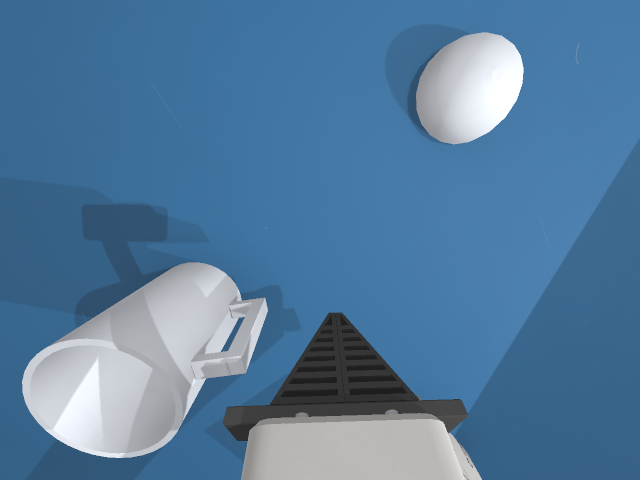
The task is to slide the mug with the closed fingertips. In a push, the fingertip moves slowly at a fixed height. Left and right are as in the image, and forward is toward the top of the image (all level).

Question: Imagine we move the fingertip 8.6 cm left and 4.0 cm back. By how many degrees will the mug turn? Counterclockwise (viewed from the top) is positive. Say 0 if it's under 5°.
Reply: -25
